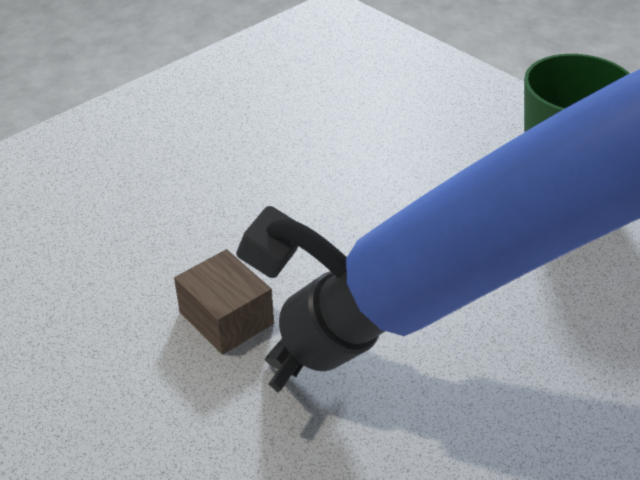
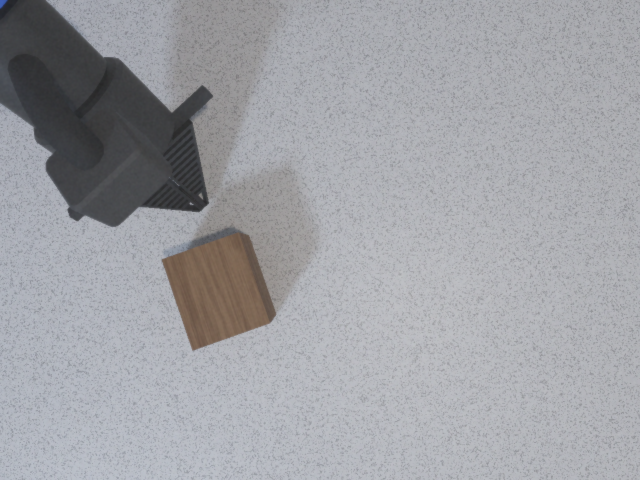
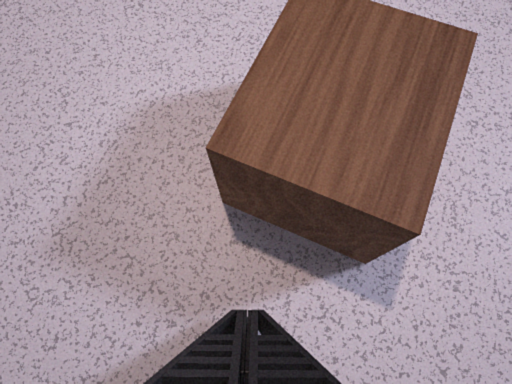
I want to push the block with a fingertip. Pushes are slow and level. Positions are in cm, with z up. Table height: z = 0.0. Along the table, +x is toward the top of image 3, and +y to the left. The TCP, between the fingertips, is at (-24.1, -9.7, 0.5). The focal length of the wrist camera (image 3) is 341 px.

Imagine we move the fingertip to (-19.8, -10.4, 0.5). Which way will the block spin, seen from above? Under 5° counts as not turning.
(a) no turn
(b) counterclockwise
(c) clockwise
c
